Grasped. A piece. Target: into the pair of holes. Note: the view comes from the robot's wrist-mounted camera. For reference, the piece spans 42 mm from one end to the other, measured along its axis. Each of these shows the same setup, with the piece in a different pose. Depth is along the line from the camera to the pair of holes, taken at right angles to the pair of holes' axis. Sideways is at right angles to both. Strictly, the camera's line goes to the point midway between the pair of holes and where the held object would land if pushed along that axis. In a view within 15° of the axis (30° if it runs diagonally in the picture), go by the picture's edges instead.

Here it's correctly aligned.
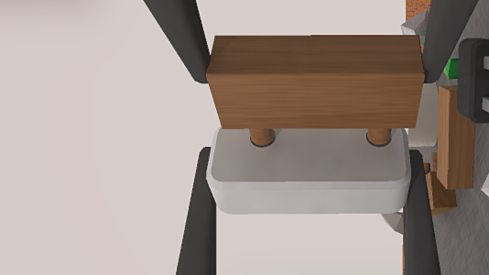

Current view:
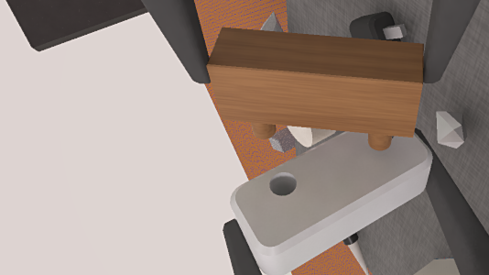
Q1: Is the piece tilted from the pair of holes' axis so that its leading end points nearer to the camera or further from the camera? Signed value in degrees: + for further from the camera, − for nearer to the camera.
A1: 0

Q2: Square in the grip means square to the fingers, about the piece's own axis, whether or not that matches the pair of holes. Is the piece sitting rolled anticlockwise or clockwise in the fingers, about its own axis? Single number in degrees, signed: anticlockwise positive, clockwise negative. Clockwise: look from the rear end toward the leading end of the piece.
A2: -7

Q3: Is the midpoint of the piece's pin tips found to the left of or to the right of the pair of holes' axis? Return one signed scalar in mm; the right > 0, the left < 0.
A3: -4.6

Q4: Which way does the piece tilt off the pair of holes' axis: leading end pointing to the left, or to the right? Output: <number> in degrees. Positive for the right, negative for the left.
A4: 0

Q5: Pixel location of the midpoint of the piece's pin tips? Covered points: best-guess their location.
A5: [321, 136]

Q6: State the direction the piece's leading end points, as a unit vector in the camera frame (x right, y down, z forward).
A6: [-0.01, 0.62, 0.78]

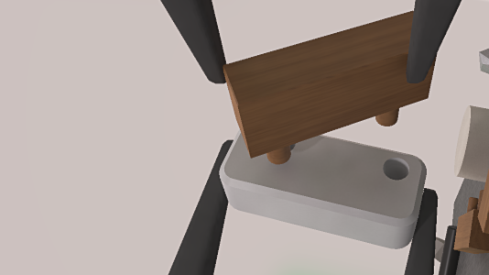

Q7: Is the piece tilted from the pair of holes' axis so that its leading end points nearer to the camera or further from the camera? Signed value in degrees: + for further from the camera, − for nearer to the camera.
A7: 0

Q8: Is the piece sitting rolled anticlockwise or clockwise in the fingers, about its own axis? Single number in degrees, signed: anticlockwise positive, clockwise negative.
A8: 23

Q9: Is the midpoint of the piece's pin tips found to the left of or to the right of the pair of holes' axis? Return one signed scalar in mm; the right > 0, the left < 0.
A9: -1.4

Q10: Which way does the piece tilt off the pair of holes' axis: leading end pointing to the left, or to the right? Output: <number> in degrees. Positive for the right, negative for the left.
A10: 0

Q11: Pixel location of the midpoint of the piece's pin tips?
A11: [334, 136]

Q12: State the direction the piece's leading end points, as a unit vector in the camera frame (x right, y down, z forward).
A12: [-0.01, 0.62, 0.78]

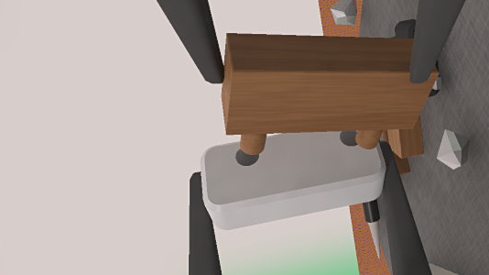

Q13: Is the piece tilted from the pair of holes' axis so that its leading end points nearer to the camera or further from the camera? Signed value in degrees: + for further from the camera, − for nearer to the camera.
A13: -9

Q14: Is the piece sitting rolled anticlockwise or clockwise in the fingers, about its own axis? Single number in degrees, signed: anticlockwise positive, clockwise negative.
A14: 14

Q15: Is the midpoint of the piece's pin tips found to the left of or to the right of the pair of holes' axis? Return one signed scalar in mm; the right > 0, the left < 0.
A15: 4.3

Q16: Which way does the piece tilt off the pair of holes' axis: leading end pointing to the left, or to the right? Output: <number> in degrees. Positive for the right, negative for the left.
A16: -13

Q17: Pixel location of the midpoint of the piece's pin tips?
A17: [311, 144]

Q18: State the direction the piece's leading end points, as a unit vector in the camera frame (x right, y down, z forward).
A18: [-0.23, 0.69, 0.69]

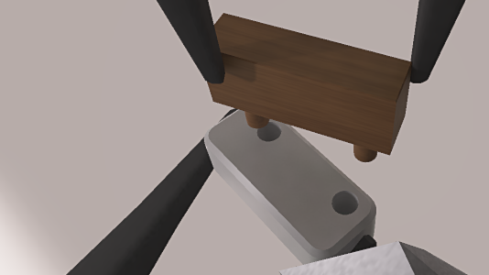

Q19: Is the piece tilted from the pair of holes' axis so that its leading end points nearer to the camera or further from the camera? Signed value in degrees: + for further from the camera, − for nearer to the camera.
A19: 0

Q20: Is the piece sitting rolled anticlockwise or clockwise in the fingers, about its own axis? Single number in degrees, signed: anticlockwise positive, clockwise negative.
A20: -21

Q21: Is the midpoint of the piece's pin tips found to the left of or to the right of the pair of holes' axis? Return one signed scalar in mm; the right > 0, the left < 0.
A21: 3.0

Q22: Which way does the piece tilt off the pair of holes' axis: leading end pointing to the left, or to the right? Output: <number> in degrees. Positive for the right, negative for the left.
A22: 0

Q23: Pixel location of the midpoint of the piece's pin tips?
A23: [310, 136]

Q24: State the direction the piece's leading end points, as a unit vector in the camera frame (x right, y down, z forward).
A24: [0.00, 0.62, 0.78]

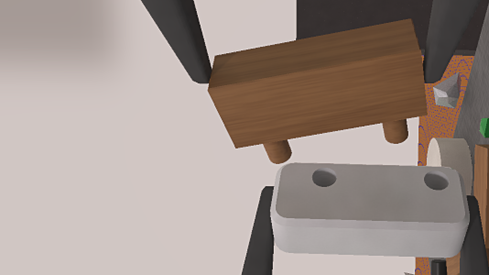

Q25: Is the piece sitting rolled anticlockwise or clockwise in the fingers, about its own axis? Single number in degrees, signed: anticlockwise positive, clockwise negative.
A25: 3

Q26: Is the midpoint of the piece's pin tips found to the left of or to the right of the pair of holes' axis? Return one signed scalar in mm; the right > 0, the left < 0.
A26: -15.9

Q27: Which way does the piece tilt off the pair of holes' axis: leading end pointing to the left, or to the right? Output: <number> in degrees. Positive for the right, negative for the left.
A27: 11

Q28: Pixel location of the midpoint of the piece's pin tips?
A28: [338, 146]

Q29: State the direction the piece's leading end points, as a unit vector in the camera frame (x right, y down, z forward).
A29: [0.18, 0.71, 0.68]

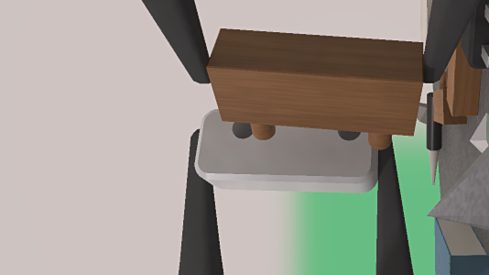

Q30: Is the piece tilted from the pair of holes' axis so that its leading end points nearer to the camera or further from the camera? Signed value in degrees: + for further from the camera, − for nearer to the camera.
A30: -14

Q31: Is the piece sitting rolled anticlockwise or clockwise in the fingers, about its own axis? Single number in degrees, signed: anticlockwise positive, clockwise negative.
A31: -6

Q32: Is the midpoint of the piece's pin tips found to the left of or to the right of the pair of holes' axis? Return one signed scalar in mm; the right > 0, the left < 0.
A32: 7.2

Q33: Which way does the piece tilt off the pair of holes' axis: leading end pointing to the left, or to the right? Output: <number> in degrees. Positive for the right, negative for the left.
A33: -13

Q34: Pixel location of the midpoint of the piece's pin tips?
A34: [321, 136]

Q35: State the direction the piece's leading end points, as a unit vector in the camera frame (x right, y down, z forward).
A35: [-0.01, 0.62, 0.78]

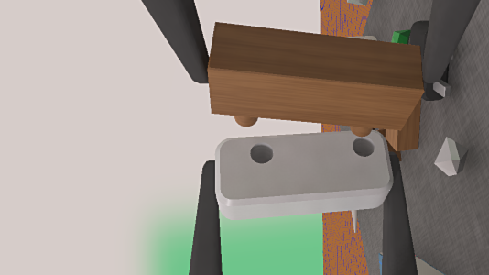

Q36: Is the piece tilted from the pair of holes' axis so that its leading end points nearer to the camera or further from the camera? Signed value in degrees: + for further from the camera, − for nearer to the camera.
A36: -1

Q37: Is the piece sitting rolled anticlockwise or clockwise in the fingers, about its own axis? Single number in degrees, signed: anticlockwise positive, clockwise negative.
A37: -1

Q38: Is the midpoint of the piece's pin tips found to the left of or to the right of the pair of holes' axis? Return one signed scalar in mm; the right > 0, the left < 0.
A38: -5.0

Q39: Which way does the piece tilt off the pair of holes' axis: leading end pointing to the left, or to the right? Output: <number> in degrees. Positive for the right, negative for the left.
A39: -3

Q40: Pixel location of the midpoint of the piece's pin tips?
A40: [304, 122]

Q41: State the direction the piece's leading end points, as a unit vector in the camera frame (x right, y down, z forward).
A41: [-0.18, 0.48, 0.86]
